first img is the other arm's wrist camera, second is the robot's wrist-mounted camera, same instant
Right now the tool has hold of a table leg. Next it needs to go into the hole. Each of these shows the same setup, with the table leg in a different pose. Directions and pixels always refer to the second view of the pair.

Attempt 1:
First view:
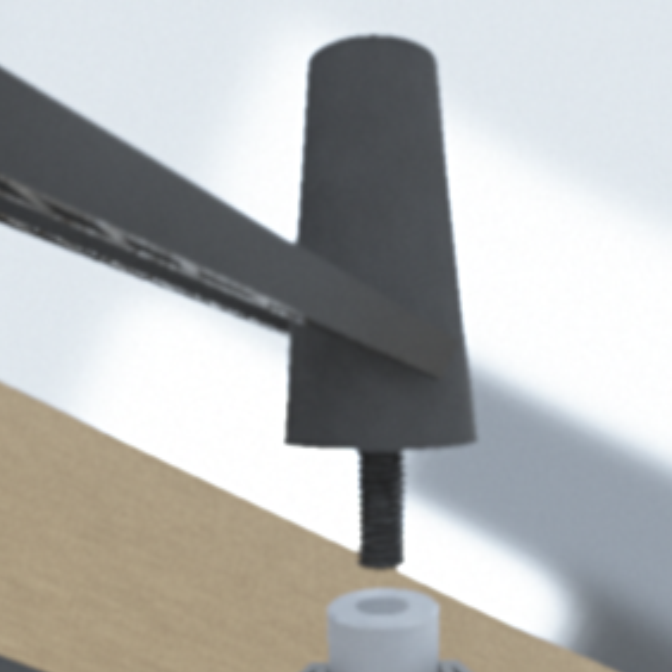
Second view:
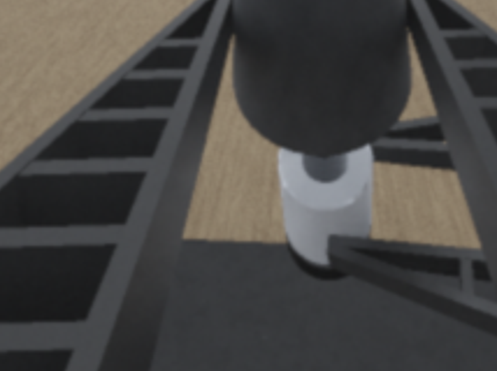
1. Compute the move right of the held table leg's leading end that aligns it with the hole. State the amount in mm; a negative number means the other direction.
0.0

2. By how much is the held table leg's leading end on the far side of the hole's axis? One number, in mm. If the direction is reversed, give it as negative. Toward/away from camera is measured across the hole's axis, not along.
0.0

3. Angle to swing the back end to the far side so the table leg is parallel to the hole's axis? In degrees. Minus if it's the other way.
0.0
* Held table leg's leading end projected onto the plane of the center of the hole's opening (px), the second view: [325, 159]

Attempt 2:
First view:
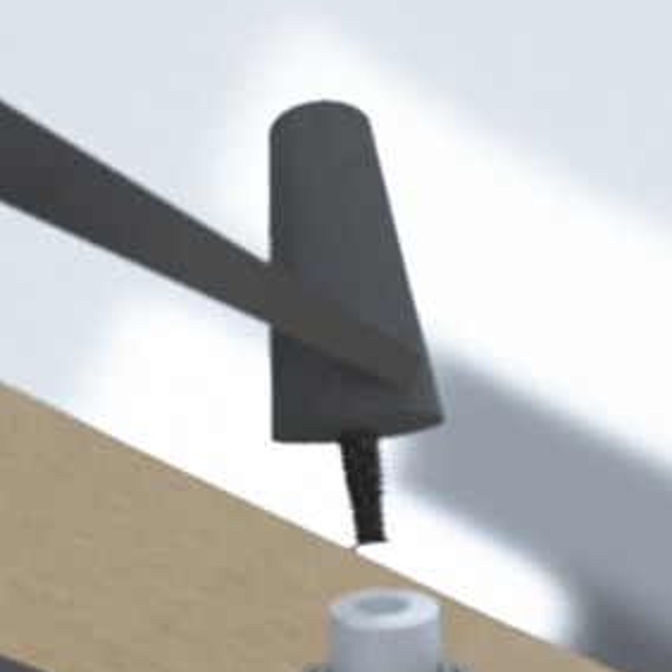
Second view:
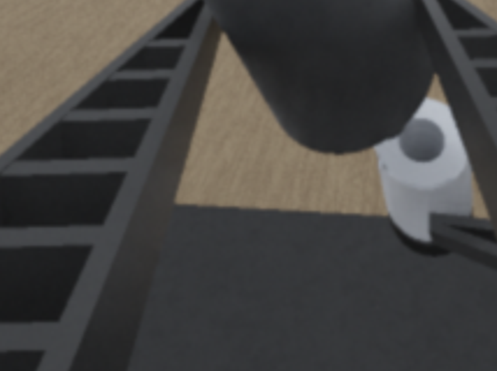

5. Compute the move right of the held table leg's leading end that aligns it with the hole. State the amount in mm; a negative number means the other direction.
5.6

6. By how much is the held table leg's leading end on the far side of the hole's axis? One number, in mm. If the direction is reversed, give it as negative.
-0.4

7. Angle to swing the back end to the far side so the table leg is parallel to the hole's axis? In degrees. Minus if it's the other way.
2.8
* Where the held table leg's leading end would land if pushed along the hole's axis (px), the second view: [391, 144]

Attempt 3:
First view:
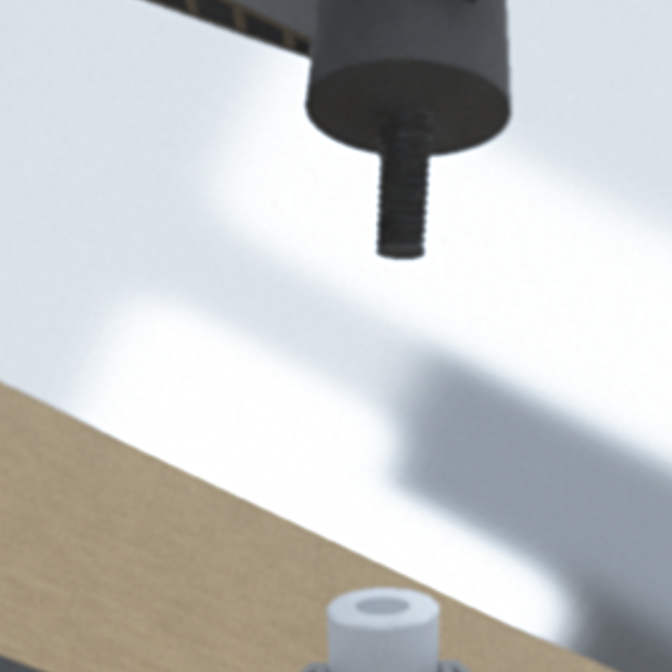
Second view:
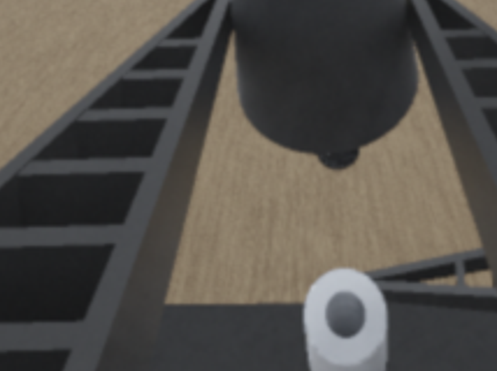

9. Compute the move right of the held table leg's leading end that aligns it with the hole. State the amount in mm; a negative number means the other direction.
-0.2

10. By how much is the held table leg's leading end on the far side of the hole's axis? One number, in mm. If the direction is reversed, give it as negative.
3.5

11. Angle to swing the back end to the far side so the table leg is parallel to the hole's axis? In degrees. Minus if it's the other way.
-4.3
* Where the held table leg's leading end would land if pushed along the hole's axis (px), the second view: [345, 294]

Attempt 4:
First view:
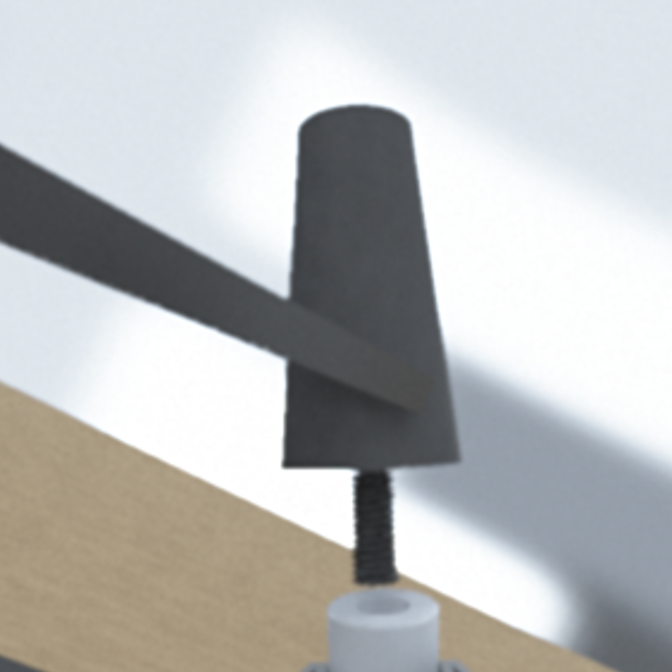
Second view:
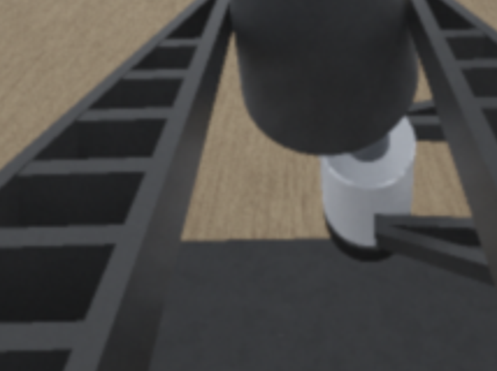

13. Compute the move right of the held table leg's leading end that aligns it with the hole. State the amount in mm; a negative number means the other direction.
4.6

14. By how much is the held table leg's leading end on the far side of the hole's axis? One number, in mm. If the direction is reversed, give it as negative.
-0.7

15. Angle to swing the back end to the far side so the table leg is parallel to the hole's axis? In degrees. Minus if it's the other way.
1.1
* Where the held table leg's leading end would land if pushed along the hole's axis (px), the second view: [341, 142]

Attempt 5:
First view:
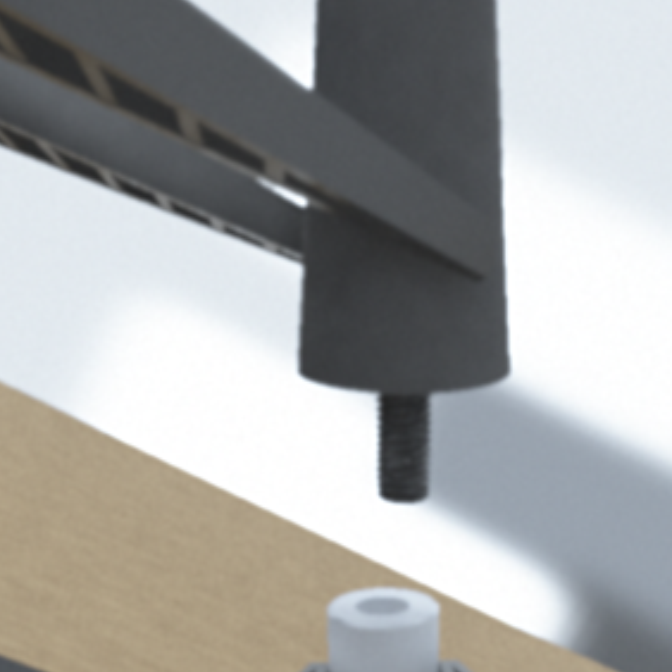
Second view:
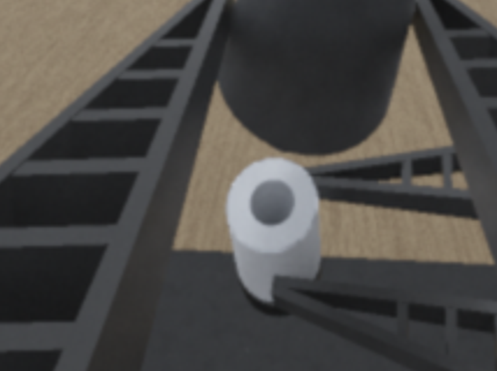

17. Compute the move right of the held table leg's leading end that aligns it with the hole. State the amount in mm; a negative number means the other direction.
-3.7

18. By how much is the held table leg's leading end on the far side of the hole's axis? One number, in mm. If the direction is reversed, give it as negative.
2.2

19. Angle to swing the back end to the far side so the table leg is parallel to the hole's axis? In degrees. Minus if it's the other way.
3.5
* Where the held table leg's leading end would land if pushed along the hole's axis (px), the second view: [290, 186]

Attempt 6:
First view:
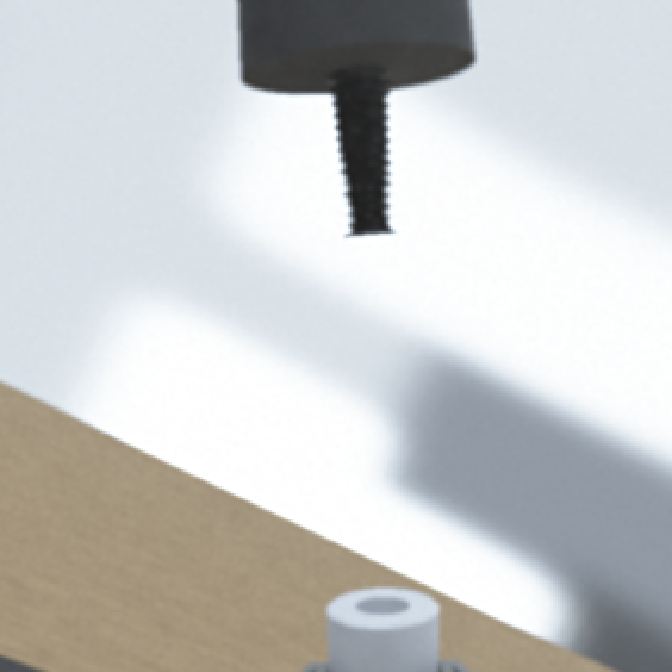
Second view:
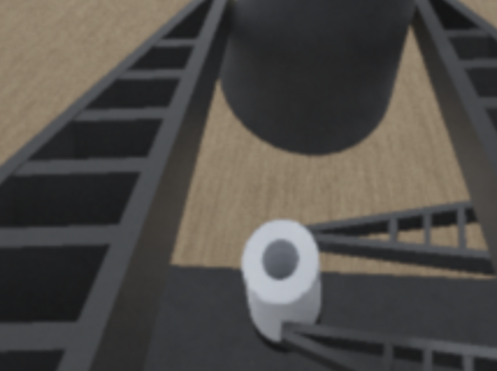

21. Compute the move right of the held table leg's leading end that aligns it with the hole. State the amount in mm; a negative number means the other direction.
-4.5

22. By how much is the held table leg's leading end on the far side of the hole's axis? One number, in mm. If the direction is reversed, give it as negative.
-2.0

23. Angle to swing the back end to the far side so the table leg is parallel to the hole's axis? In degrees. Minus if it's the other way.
7.0
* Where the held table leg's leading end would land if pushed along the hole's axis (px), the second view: [301, 265]
